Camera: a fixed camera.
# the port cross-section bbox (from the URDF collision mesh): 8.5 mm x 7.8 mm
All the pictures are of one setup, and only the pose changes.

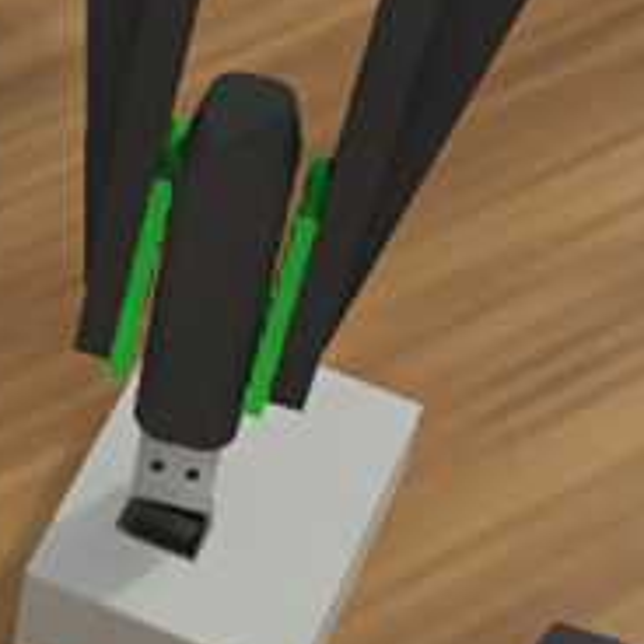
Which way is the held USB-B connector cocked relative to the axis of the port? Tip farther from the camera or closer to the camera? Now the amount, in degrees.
0°
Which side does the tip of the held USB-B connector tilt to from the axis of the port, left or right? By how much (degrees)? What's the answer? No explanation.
0°
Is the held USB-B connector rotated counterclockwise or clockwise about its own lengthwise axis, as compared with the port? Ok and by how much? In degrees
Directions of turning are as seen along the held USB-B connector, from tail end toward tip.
Counterclockwise, 11°

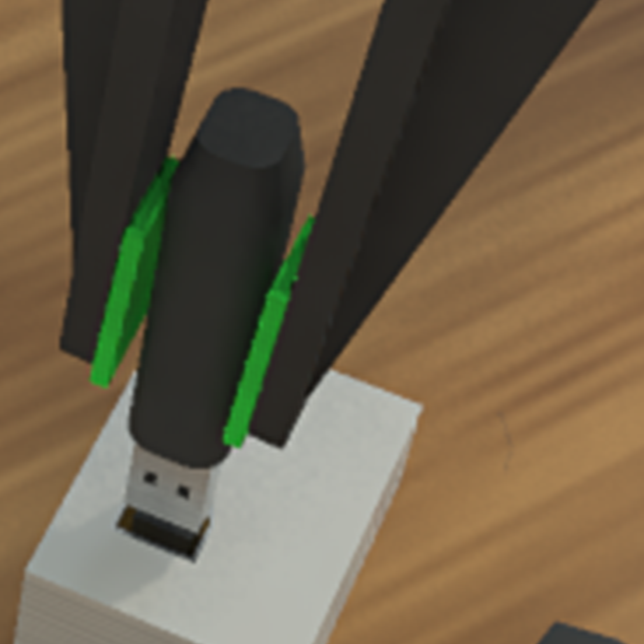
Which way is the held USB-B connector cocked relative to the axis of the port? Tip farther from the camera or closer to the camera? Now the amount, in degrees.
0°
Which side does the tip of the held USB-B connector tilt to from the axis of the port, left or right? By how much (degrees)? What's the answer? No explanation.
0°
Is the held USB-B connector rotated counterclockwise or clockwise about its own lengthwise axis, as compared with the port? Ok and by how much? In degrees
0°

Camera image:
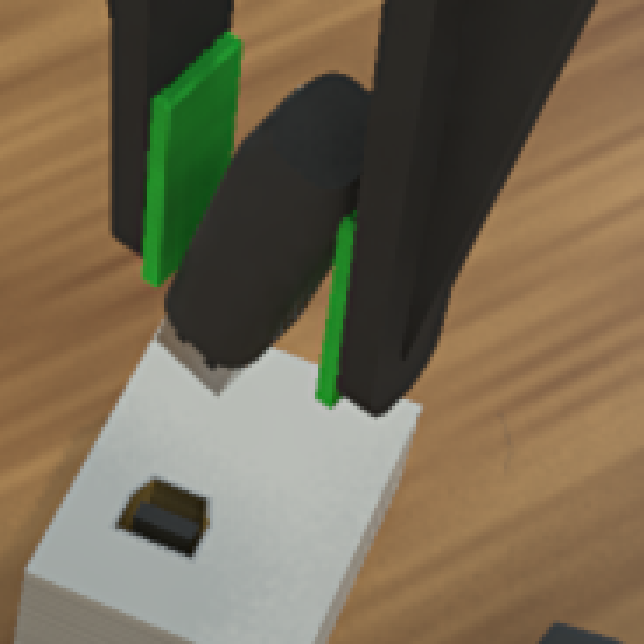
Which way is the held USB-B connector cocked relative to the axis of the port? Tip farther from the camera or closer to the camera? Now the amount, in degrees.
Farther, 21°
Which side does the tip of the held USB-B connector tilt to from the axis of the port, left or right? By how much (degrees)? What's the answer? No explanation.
Left, 6°
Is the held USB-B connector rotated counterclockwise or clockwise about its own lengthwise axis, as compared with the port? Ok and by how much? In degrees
Clockwise, 17°

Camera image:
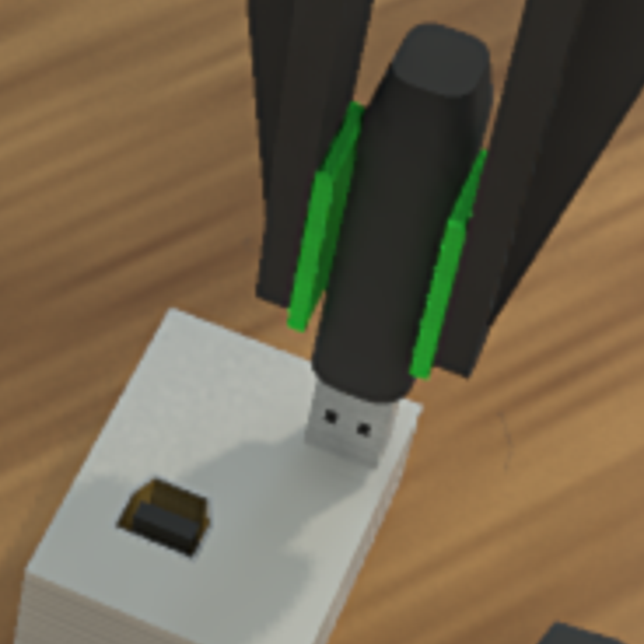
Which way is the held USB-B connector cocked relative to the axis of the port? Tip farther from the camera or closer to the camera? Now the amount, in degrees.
Closer, 2°
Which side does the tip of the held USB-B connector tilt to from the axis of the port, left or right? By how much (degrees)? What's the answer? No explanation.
Right, 1°
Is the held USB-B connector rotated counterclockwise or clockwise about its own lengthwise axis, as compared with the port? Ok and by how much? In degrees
0°

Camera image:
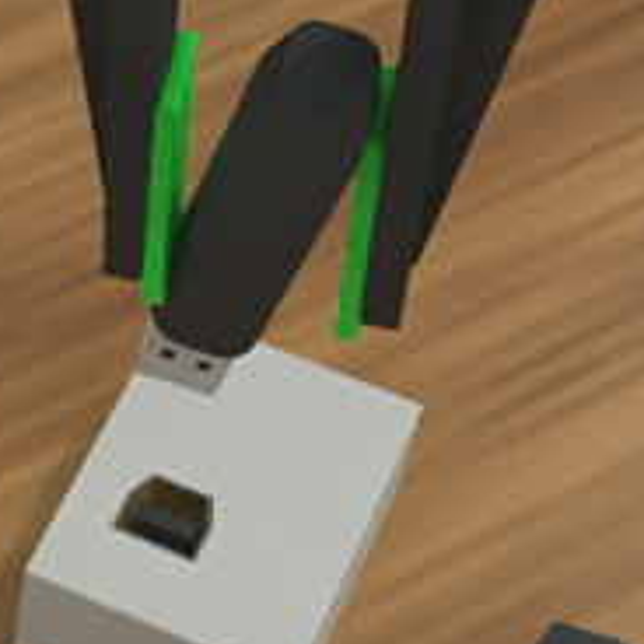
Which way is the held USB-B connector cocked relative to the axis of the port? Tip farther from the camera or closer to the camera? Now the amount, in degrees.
Farther, 13°
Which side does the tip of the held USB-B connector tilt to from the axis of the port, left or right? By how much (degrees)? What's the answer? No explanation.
Left, 8°
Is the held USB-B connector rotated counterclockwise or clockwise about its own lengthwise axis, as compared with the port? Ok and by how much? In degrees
Counterclockwise, 11°

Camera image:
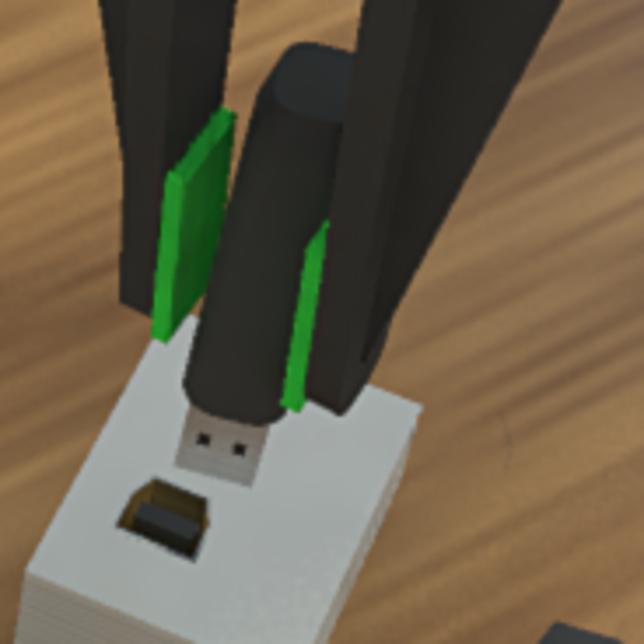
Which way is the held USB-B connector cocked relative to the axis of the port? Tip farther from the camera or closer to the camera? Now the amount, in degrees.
Farther, 1°
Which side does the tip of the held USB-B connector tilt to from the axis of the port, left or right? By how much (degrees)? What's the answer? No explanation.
Left, 2°
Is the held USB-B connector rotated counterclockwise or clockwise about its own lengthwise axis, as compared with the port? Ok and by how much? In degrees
Counterclockwise, 10°

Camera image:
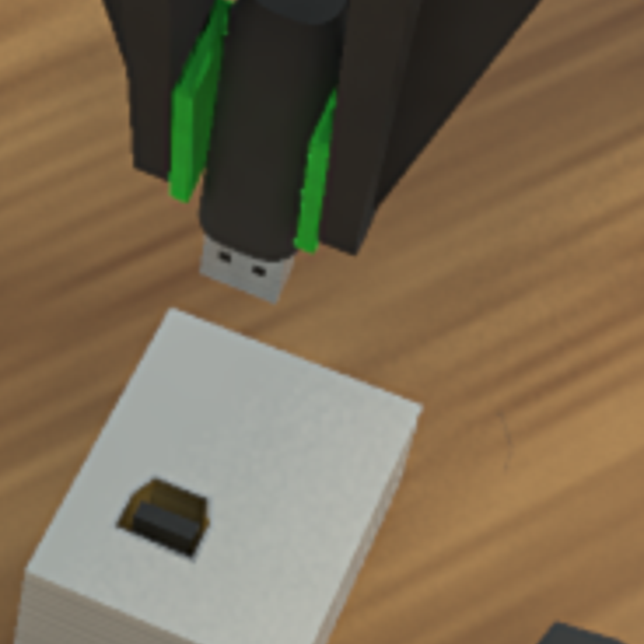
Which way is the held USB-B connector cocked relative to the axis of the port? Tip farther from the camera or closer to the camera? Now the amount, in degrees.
Farther, 16°
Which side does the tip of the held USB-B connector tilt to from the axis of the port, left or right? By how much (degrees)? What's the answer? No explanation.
Right, 1°
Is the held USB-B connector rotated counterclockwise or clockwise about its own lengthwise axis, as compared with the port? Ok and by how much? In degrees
0°

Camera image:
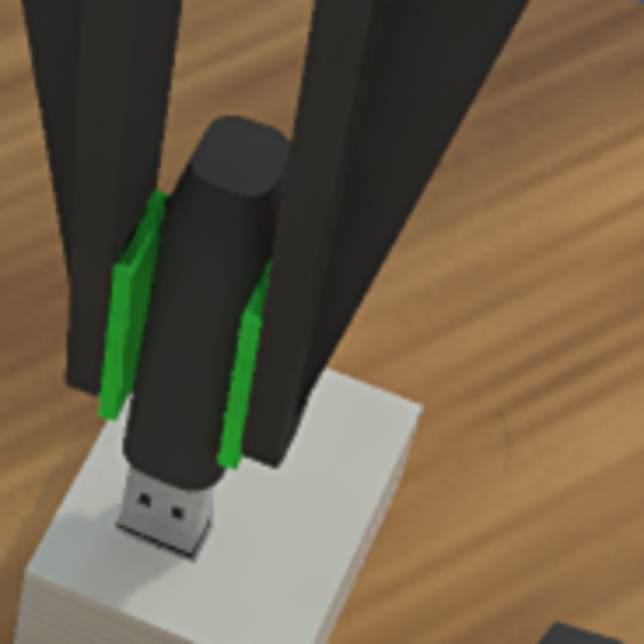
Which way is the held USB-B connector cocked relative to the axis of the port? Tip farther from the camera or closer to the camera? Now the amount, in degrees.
0°
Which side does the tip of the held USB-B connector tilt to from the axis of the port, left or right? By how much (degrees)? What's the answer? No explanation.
0°
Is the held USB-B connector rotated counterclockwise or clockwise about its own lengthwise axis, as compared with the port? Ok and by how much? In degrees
0°
